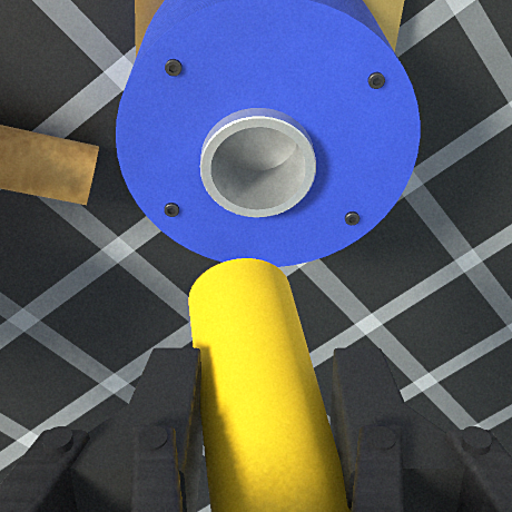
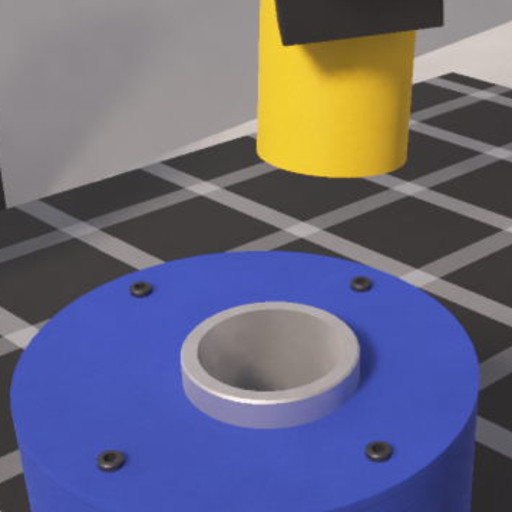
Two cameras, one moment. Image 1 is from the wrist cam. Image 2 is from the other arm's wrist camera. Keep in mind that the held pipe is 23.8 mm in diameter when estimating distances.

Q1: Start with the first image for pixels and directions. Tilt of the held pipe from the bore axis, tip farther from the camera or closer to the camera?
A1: Closer
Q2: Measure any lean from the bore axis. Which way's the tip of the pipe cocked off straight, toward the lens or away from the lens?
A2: Toward
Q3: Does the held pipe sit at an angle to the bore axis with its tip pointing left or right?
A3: Left
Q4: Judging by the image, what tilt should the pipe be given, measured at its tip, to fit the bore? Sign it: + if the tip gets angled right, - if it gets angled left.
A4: 8°
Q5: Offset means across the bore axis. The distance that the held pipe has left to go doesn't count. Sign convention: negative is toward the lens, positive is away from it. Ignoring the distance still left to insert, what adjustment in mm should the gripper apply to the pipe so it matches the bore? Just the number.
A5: -11
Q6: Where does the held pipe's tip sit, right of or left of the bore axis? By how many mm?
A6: 6 mm left
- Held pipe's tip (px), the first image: (239, 297)
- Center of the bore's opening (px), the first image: (258, 169)
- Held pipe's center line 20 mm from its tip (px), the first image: (253, 365)
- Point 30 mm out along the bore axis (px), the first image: (261, 232)
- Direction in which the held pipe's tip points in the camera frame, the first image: [-0.17, -0.56, 0.81]
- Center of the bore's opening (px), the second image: (270, 348)
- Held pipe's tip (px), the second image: (331, 153)
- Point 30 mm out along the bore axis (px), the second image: (263, 200)
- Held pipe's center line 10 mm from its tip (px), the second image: (335, 91)
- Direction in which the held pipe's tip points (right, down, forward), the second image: [-0.07, 0.89, 0.44]
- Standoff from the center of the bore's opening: 40 mm
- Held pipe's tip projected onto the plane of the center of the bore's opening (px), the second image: (334, 360)
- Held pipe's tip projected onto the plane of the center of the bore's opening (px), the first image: (239, 203)
